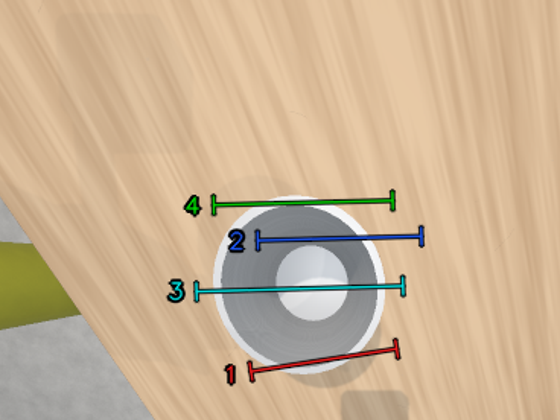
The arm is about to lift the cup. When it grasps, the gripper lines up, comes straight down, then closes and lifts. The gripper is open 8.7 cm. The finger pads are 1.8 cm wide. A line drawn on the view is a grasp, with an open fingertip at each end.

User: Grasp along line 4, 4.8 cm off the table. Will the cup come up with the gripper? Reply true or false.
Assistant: false
